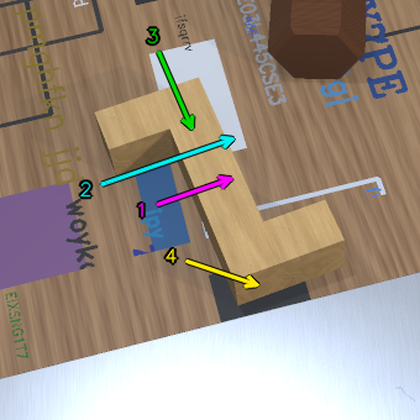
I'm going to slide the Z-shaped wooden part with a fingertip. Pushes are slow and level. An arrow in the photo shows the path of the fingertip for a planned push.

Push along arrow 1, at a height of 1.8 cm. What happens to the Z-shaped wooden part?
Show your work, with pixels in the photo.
The push goes from [158, 204] to [230, 178].
In the photo, it goes mostly right.
The center of mass is at [217, 188].
The push's line passes through the center of mass.
Pushing right, through the center of mass, slides it with almost no turn.
Answer: It slides along with almost no turn.
